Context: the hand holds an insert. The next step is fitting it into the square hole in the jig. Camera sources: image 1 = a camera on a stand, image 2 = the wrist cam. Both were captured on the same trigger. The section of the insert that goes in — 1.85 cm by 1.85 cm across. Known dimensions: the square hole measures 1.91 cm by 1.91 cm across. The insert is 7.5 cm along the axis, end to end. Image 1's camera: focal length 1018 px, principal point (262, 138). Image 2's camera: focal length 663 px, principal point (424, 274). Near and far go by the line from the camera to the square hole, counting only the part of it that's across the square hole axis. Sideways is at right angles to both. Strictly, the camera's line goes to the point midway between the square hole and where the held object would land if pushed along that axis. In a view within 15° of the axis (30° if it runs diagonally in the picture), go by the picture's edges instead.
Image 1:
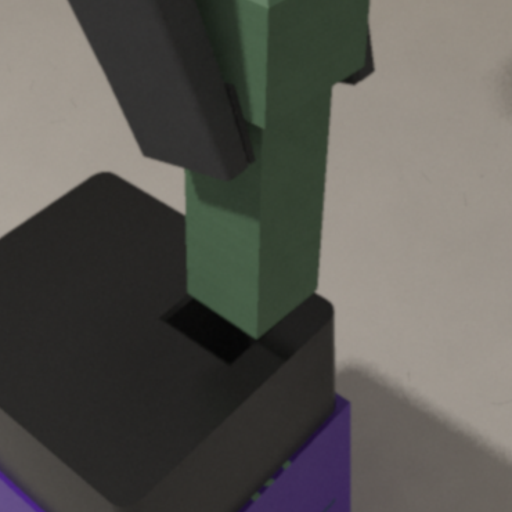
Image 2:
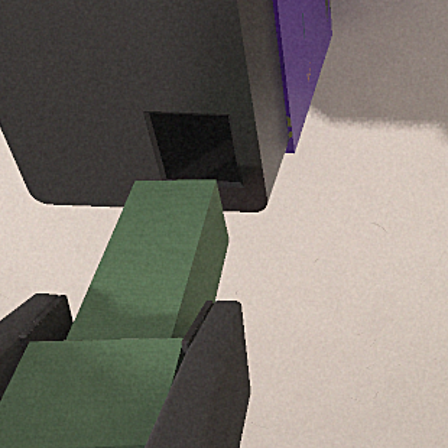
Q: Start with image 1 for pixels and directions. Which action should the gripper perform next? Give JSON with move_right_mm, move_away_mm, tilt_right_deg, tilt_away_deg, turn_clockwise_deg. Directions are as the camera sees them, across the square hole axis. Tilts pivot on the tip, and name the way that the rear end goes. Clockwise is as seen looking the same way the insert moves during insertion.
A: {"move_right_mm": -5.6, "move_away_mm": 7.1, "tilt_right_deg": -5, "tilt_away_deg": -2, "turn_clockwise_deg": 0}
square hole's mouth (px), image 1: (227, 312)
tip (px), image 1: (253, 292)
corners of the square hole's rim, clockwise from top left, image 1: (165, 317), (225, 267), (290, 307), (230, 361)
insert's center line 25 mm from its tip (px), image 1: (255, 195)
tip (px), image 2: (184, 210)
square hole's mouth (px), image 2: (195, 150)
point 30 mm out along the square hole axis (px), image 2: (156, 224)
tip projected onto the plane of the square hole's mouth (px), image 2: (199, 181)
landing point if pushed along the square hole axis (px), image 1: (256, 334)
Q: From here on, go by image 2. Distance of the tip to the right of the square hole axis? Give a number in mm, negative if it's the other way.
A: 4.1
